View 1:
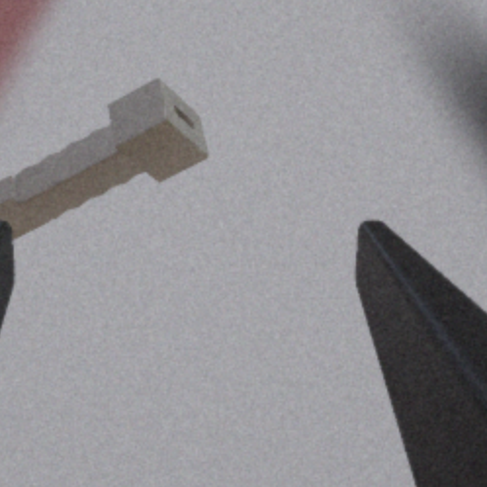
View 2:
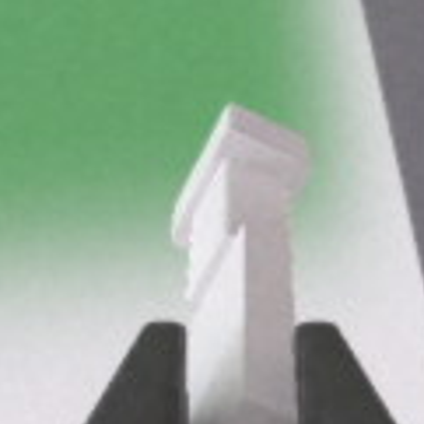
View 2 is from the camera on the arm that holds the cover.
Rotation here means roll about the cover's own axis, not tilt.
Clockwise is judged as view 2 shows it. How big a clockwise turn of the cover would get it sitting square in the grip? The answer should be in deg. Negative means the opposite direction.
-26
